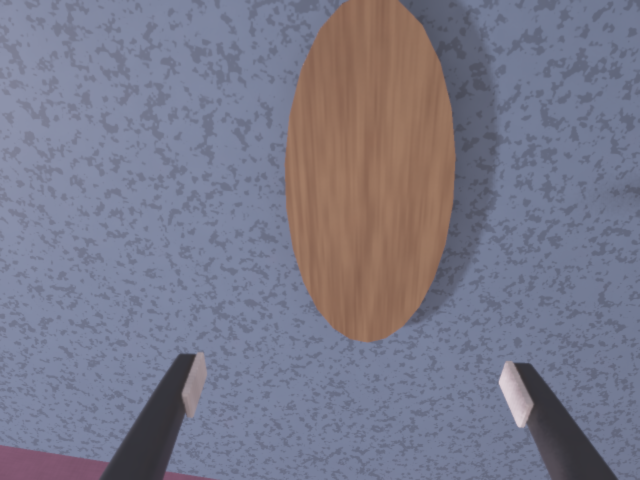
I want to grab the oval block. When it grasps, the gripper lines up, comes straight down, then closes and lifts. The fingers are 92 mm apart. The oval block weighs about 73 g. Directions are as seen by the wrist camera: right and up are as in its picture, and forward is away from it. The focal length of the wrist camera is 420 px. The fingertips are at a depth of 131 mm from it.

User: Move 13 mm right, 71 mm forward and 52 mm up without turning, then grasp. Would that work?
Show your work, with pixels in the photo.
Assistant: Open fingertips: (272, 210) and (464, 215)
Their height above the table: 7 mm
Way in: clear.
The fingers overlap it by 5 mm from their tips.
Width at the pads: 76 mm
Once gripped, the pads press on it head-on.
Weight: about 73 g
Center of mass: (367, 200), 7 mm horizontally from the middle of where it's gripped
The pads can hold that.
Answer: Yes

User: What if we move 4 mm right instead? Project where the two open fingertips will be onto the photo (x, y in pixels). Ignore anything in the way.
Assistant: (219, 362) and (515, 371)

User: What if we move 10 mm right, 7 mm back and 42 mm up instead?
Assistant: (233, 227) and (545, 235)
